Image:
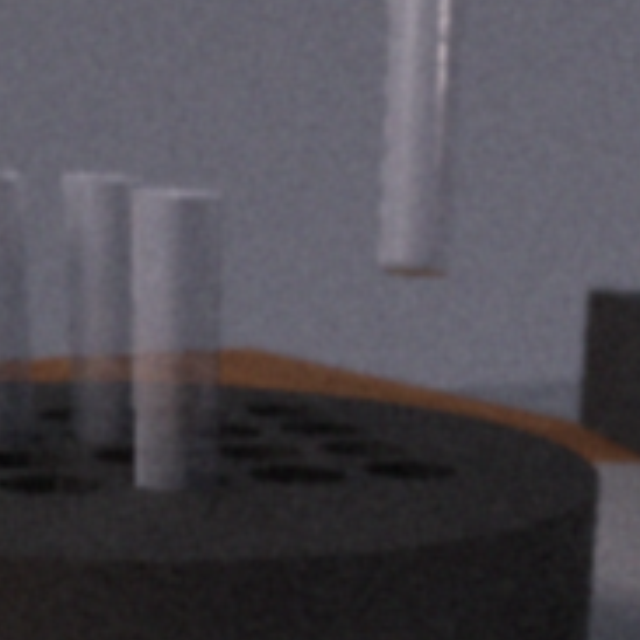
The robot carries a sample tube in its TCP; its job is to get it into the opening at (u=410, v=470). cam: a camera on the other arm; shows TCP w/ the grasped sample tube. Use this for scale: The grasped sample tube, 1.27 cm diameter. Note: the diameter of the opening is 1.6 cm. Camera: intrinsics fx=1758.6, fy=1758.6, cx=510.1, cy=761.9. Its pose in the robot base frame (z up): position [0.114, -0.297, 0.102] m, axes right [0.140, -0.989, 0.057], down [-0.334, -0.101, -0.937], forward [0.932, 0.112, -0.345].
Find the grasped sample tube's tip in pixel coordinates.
[416, 273]
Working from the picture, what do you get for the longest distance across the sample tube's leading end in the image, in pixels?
67 px
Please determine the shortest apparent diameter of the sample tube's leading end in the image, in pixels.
6 px
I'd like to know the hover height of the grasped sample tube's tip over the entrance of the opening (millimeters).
30.5 mm
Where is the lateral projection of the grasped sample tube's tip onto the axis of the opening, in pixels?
[417, 282]
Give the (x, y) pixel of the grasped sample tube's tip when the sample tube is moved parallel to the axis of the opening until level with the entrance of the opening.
[409, 451]
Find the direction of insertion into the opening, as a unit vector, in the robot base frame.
[0.00, 0.00, -1.00]
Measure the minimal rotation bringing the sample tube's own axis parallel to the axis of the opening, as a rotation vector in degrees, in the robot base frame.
[1, -9, 0]
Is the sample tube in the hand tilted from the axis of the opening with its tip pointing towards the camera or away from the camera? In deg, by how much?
towards, 10 deg
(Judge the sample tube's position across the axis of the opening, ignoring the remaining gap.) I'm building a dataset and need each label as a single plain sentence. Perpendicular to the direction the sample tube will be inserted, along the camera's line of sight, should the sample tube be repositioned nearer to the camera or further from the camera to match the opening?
It should be repositioned nearer to the camera.
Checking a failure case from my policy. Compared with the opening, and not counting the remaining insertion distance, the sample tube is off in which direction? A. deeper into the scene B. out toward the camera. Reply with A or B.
A
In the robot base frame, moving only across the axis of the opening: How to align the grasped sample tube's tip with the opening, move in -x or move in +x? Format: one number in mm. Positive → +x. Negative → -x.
-16.6
